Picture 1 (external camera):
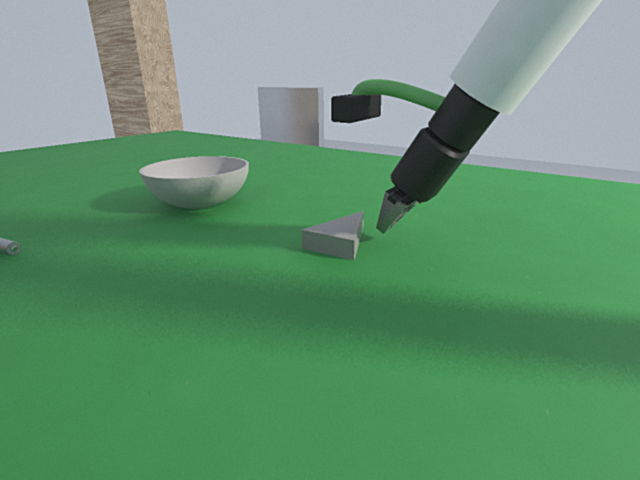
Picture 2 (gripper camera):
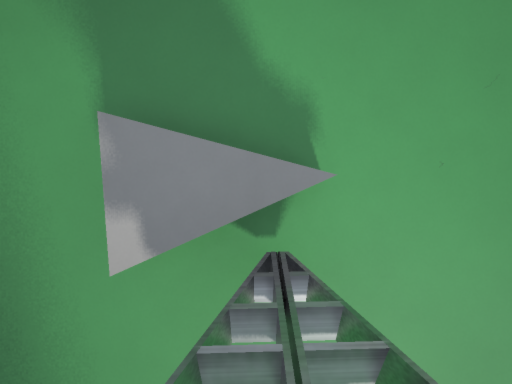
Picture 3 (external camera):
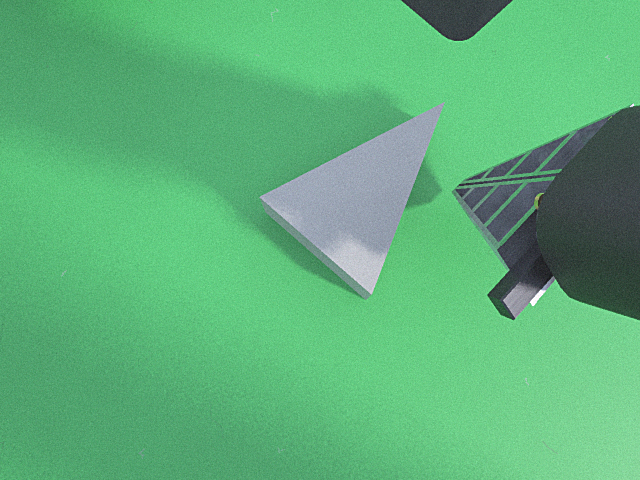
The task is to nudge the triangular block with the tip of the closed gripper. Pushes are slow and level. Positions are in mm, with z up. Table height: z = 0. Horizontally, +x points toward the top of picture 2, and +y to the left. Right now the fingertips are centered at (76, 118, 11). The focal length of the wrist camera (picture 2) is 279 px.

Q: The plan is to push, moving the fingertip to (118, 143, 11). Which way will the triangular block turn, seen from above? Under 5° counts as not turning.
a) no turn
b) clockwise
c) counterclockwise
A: c

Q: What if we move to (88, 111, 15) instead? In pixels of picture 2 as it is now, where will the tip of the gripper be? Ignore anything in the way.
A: (295, 230)

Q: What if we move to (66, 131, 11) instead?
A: (243, 285)
